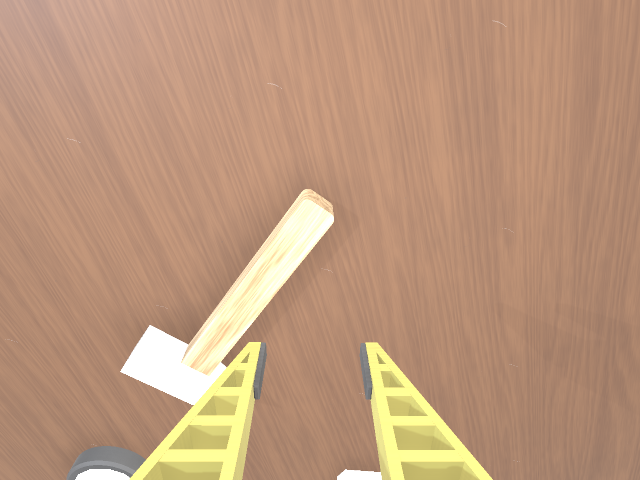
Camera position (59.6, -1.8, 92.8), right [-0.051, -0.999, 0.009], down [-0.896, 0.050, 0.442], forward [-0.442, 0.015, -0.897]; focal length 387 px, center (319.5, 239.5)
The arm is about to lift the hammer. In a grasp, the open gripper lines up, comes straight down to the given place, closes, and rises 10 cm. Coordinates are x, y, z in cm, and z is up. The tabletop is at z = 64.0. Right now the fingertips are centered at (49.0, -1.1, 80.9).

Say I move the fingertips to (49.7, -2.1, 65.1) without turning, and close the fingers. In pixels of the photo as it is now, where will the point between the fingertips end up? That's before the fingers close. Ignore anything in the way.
(328, 195)

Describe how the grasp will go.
A finger hits the hammer on the way in.

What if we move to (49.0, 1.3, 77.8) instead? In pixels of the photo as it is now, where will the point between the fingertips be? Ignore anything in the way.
(263, 304)

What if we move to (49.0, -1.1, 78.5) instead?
(313, 311)

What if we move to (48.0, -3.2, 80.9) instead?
(366, 365)

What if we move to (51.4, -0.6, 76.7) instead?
(299, 246)
